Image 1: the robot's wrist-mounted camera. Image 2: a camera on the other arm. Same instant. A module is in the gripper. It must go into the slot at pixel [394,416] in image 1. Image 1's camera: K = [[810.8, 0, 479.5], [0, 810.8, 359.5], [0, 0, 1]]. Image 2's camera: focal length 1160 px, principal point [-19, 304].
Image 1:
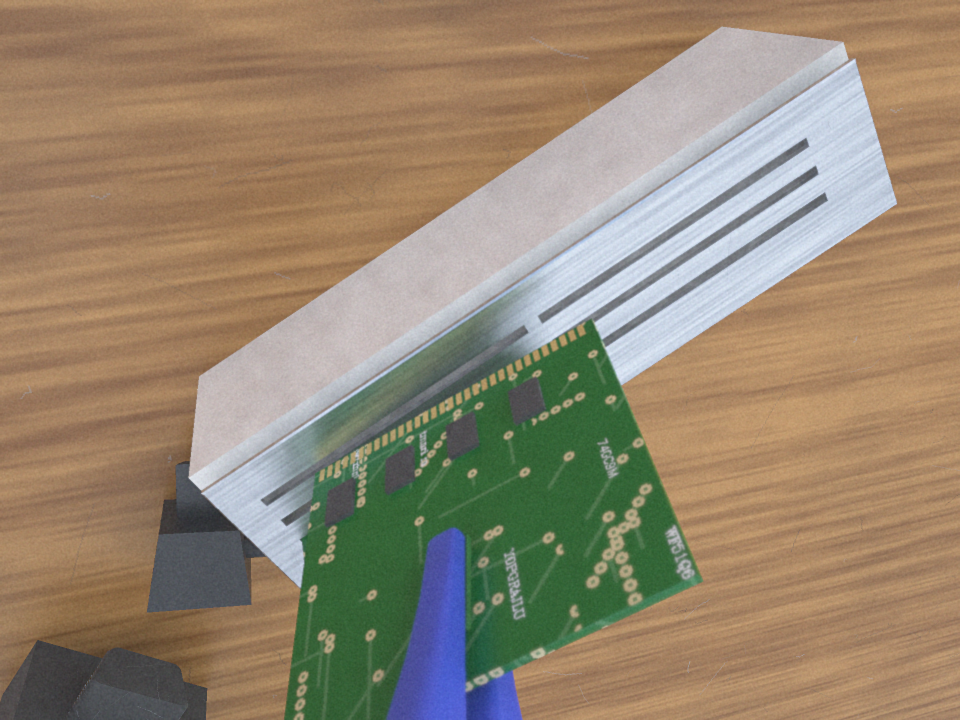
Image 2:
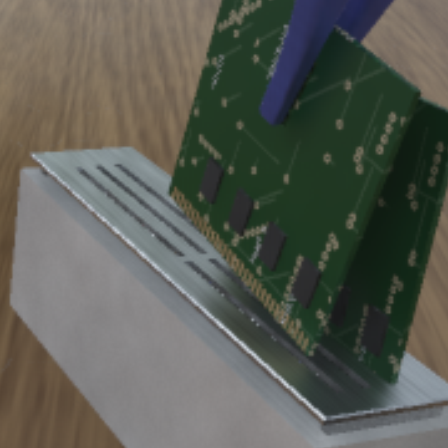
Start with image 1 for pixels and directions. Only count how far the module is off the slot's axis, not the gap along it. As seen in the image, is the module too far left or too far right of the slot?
Too far right
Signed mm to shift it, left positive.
11.8 mm
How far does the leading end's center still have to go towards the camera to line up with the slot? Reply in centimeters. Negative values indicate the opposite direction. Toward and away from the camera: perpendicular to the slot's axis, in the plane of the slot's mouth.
-0.31
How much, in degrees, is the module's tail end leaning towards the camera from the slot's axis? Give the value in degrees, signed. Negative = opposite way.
-3
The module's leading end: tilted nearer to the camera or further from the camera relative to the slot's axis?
nearer
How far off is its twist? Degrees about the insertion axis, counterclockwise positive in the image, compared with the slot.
+2
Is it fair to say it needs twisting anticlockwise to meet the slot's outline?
No
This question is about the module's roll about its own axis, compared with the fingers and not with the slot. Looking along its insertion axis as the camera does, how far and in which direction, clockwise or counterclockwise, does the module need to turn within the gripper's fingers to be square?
It needs to turn 8° counterclockwise in the fingers.
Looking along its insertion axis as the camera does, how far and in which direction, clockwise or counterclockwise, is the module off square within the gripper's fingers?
It's 8° clockwise off square in the fingers.
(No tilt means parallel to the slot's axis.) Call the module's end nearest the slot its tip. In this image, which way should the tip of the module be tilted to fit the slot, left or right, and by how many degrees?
Left, 11 degrees
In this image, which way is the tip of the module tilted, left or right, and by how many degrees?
Right, 11 degrees
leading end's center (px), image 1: [449, 401]
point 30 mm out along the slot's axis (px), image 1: [421, 496]
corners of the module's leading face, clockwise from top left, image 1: [320, 470], [586, 320], [589, 326], [324, 474]
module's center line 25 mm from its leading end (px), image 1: [457, 481]
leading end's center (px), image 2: [234, 268]
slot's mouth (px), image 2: [256, 320]
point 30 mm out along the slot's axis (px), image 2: [279, 203]
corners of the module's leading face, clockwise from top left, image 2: [169, 196], [174, 196], [310, 352], [304, 353]
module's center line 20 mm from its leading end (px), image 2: [257, 199]
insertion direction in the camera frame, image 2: [-0.06, 0.89, 0.45]
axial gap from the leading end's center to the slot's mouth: 0.79 cm
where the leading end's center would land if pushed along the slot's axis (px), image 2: [229, 297]
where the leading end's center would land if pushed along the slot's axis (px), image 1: [441, 383]
